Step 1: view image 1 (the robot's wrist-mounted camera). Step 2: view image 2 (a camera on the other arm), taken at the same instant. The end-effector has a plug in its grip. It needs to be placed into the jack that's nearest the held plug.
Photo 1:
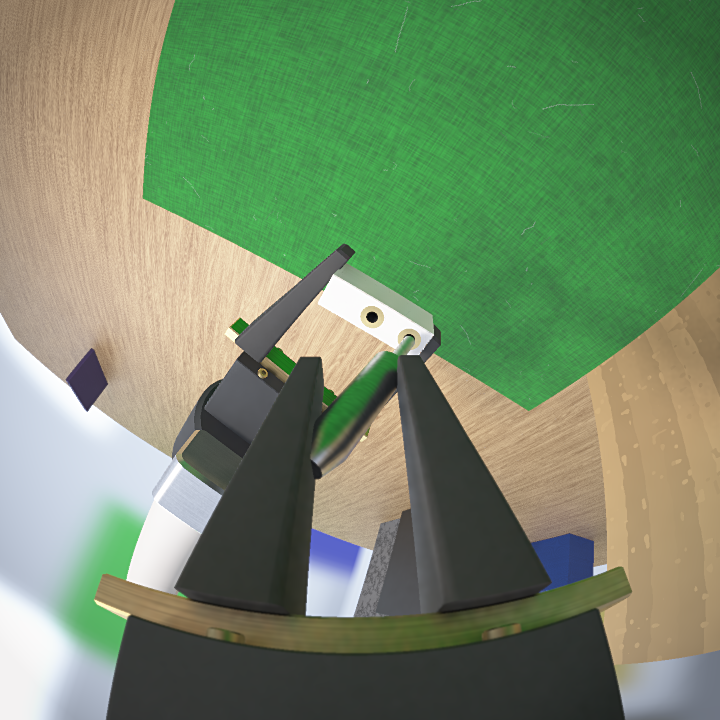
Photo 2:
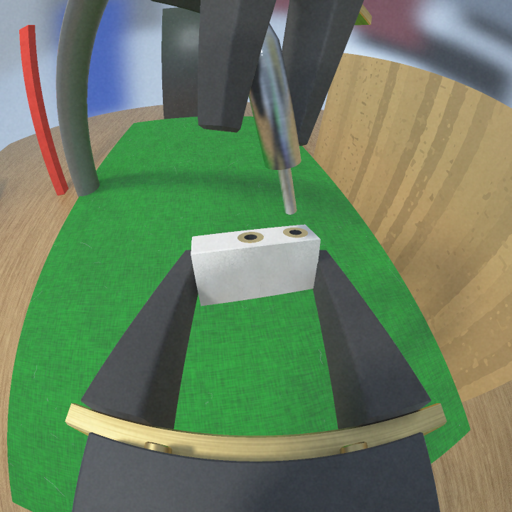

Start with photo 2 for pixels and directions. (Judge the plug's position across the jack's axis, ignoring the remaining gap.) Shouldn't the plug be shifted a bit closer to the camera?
Yes

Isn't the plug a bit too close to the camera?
No

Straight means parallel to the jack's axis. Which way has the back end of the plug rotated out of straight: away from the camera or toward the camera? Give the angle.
Toward the camera, 16°

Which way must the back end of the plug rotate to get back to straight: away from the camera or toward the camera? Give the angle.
Away from the camera, 16°

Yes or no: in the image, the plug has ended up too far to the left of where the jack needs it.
Yes

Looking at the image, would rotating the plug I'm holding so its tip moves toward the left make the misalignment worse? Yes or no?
No
